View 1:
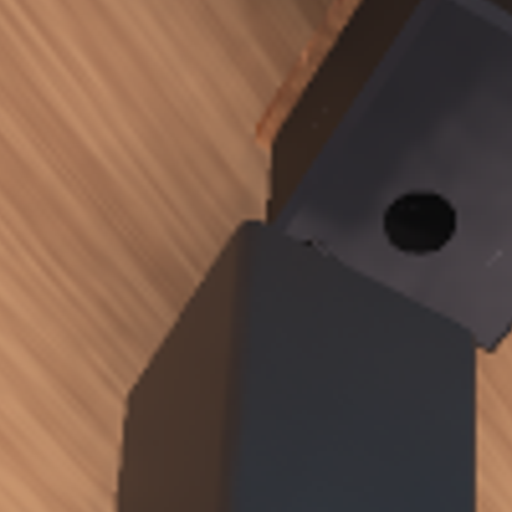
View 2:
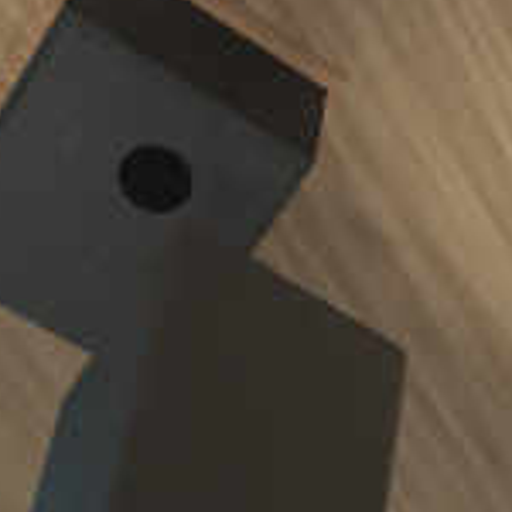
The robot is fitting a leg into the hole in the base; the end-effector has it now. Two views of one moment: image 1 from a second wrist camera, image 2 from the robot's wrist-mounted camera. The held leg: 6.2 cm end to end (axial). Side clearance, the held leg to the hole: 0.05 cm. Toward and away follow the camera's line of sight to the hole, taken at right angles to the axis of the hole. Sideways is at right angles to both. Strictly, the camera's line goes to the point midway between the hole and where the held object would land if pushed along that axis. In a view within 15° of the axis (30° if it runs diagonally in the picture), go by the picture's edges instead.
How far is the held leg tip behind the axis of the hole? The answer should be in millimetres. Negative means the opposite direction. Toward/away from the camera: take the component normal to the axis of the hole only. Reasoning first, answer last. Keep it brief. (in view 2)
View 2: leading end at [253, 294], hole at [155, 179]
View 1: leading end at [303, 264], hole at [420, 223]
Let g be the gap along the axis, d the offset away from view 2's camera, and s the offset to the right in view 2
s ≈ 11.4 mm
In view 2 it looks 6.6 mm out along the axis: 0.43 g + 0.9 d - 0.07 s = 6.6
In view 1 it looks 3.1 mm out along the axis: 0.52 g - 0.81 d - 0.27 s = 3.1
Solving: g = 14.2 mm, d = 1.5 mm
Answer: 1.5

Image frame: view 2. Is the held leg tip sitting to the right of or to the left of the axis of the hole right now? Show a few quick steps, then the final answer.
Leading end at [253, 294], hole at [155, 179]
Gap along the axis ≈ 14.0 mm
Pushed straight in, it lands at [267, 228]
Its miss has a component of 121.3 px to the right
Scale that way ≈ 10.66 px/mm
Offset = 121.3 / 10.66 = 11.4 mm
Answer: right
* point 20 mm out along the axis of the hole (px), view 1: [424, 346]
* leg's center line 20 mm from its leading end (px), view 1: [296, 403]
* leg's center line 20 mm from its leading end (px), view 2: [228, 409]
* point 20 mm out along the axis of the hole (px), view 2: [121, 274]
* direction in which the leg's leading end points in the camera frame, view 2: [-0.05, -0.55, 0.83]
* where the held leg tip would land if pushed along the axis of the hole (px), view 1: [308, 182]

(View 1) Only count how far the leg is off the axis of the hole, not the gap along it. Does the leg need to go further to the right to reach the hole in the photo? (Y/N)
Y

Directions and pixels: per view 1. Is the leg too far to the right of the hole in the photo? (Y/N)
N
